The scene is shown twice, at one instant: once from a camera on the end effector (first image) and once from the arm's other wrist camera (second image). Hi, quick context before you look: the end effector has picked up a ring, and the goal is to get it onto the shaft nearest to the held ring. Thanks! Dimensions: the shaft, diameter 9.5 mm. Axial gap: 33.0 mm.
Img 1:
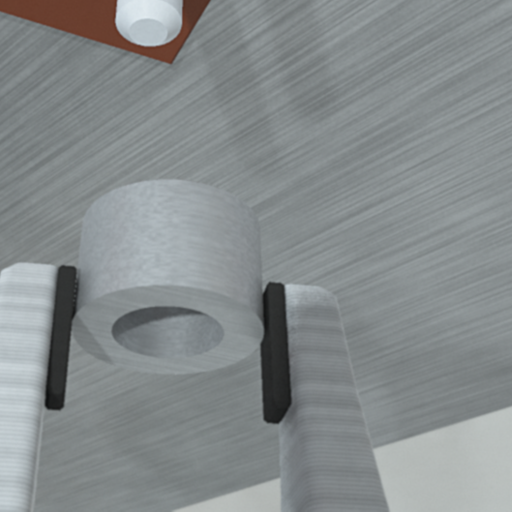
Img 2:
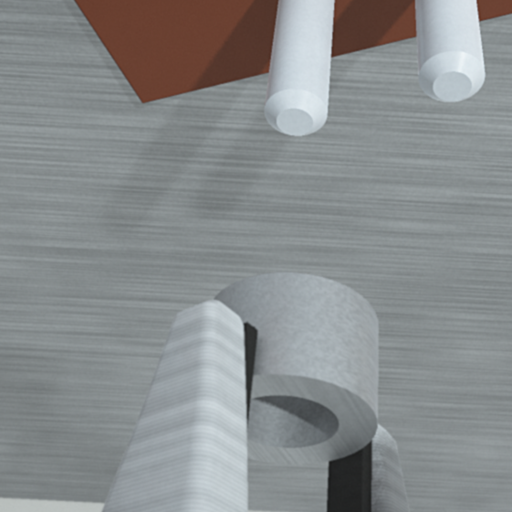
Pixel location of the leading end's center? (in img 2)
(293, 322)
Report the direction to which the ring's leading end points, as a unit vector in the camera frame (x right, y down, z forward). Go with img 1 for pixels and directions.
[0.01, -0.79, 0.61]
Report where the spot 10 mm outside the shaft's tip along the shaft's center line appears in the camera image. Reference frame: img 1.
(145, 84)
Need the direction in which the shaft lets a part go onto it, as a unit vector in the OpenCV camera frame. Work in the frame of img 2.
[0.03, -0.74, 0.67]
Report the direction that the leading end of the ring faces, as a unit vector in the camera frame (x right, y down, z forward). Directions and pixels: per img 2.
[0.03, -0.74, 0.67]
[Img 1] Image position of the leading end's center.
(171, 230)
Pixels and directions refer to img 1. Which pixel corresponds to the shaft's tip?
(148, 32)
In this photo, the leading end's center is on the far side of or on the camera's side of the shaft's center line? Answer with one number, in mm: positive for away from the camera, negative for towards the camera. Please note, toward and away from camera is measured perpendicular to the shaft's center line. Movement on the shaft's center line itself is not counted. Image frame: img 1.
1
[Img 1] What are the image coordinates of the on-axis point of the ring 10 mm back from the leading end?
(168, 302)
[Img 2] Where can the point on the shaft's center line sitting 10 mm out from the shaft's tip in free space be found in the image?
(290, 170)
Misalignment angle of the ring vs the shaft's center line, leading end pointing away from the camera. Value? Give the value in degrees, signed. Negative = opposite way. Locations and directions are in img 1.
0
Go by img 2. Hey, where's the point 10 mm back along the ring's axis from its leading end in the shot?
(287, 392)
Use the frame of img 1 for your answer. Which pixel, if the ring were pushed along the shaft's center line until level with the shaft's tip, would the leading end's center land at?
(177, 38)
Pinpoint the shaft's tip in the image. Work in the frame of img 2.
(294, 122)
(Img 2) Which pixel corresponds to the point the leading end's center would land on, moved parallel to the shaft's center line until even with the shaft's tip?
(307, 140)
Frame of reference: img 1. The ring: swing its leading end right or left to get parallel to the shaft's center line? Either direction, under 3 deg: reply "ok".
ok
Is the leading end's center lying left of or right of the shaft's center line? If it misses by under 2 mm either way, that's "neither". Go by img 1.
right
